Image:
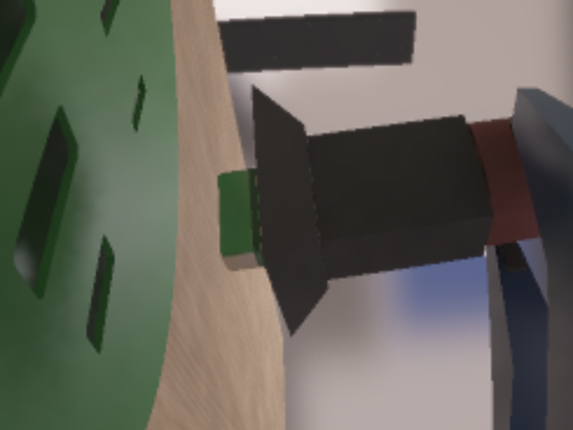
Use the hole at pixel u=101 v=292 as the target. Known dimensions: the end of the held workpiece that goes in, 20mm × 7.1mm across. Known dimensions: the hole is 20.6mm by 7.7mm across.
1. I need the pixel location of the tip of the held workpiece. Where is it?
(222, 221)
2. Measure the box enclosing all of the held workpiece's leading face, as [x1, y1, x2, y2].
[217, 173, 227, 271]
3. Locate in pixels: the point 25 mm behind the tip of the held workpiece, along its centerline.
(345, 204)
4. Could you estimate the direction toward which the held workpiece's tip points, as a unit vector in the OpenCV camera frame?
[-0.99, 0.14, -0.03]
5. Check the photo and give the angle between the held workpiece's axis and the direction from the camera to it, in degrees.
80
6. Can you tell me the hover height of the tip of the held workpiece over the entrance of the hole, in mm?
18
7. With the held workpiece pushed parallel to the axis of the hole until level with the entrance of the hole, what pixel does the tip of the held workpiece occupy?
(135, 225)
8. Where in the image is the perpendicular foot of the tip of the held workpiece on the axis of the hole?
(205, 290)
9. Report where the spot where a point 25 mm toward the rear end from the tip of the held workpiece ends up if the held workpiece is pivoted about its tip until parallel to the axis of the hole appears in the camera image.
(346, 215)
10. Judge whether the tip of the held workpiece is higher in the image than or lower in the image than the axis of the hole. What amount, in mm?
12 mm higher
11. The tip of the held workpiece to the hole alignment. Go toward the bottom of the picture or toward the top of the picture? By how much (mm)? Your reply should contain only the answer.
12 mm down
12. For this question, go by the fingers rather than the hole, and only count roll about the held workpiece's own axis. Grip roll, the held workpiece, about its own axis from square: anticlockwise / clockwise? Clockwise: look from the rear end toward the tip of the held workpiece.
Anticlockwise
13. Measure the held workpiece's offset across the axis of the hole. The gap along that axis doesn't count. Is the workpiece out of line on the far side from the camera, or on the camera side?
On the far side from the camera, 23 mm.
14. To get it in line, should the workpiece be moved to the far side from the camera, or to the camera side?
To the camera side, 23 mm.
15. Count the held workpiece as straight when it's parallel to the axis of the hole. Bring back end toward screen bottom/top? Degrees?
Toward screen bottom, 5°
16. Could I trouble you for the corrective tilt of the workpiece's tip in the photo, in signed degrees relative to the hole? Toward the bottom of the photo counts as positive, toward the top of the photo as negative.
-5°
